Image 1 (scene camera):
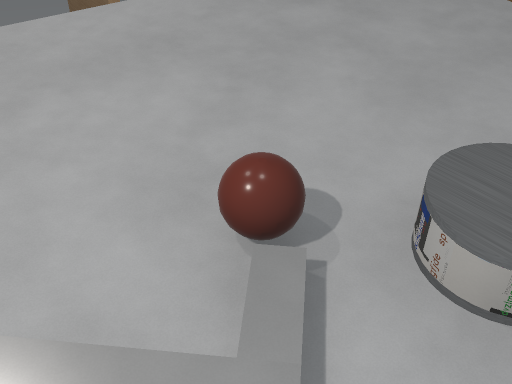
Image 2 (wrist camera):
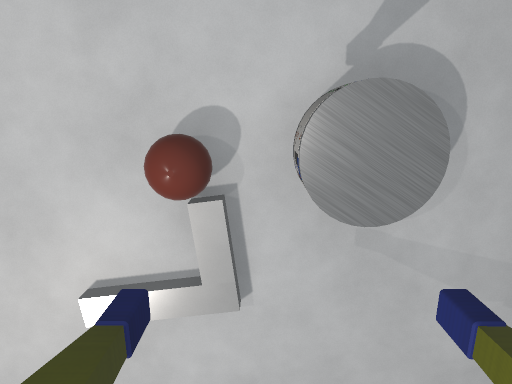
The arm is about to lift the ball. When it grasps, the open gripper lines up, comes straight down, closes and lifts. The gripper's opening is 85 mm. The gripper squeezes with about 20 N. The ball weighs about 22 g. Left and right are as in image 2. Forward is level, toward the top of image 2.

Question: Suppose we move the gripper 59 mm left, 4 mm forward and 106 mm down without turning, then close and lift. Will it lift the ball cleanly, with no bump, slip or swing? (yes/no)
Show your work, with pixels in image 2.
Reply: Open fingertips: (108, 197) and (247, 196)
Their height above the table: 28 mm
Way in: clear.
The fingers overlap it by 8 mm from their tips.
They meet a corner or a slope.
That's too steep for friction to hold.
Answer: no

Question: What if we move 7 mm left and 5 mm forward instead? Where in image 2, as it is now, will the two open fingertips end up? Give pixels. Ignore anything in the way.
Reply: (125, 290) and (415, 290)

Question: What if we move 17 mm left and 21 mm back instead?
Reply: (100, 362) and (372, 363)

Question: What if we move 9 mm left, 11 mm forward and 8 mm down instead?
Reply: (127, 259) and (399, 259)

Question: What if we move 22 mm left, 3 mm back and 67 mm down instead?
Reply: (150, 231) and (321, 231)

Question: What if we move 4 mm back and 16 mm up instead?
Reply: (130, 355) and (469, 356)
